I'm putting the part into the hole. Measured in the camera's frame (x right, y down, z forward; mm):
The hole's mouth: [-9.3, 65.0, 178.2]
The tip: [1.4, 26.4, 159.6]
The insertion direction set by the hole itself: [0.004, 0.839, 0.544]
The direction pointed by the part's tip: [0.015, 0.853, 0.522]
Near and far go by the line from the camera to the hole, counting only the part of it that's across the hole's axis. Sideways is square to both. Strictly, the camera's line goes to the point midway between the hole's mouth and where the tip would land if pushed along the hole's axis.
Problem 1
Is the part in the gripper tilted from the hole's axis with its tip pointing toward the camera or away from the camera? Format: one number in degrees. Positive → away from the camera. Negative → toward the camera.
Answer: -1

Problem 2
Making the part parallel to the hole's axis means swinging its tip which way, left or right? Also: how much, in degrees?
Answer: Left, 1 degree

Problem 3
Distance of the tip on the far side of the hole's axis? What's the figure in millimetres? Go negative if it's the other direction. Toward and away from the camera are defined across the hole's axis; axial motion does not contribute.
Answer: 5.0

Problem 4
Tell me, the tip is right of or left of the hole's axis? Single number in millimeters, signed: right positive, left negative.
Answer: 11.0
